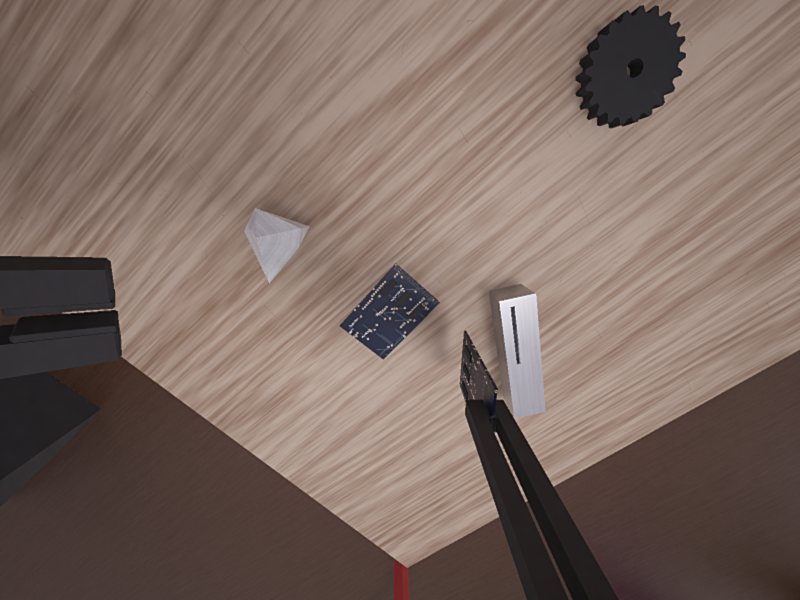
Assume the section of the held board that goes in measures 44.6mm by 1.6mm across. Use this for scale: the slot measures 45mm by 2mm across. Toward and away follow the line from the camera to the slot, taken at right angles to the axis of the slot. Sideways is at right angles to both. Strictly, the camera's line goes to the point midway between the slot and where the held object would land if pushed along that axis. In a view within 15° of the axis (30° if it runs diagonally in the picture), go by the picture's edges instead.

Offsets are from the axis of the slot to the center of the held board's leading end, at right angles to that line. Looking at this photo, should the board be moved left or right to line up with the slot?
It should be moved right.
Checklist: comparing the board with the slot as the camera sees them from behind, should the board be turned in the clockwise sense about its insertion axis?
No
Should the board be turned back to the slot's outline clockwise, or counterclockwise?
counterclockwise
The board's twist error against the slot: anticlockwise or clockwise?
The twist error is clockwise.
